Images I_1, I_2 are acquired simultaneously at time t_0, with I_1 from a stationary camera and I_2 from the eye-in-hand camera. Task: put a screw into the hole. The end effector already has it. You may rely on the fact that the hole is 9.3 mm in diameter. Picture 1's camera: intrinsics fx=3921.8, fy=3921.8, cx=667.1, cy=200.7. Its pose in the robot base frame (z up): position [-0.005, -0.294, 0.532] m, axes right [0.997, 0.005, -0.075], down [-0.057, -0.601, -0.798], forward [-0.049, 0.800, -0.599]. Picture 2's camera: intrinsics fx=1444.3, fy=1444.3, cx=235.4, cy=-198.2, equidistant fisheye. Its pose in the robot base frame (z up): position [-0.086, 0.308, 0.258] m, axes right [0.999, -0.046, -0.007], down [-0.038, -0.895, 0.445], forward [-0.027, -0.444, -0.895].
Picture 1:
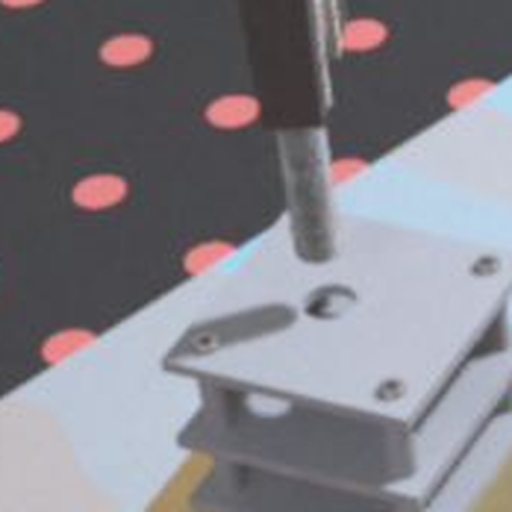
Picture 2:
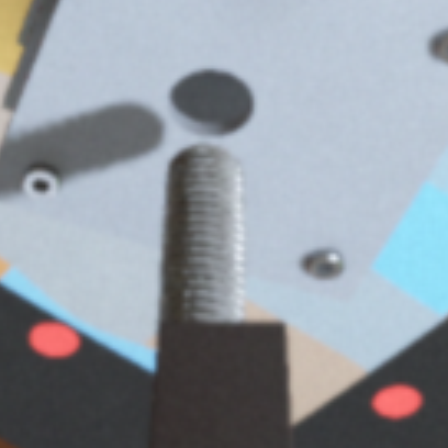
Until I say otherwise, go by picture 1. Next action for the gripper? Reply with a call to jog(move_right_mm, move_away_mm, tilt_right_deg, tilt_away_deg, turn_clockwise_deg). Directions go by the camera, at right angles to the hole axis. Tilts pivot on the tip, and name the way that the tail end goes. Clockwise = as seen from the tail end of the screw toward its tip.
jog(0.4, 0.1, -1, 0, 0)
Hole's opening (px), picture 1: (329, 301)
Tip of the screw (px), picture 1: (319, 250)
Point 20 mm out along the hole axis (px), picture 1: (313, 205)
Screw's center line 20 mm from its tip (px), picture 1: (304, 151)
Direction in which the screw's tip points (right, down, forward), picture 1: [0.07, 0.80, 0.59]
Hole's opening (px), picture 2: (210, 104)
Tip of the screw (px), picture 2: (205, 171)
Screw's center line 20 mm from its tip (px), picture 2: (201, 314)
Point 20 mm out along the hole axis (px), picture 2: (206, 232)
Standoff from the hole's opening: 10.8 mm
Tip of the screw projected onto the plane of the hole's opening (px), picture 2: (207, 105)
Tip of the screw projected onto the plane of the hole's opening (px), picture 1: (327, 302)

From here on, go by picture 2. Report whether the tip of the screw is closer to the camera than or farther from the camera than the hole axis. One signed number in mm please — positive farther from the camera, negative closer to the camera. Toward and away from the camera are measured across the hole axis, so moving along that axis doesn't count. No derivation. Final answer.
0.2
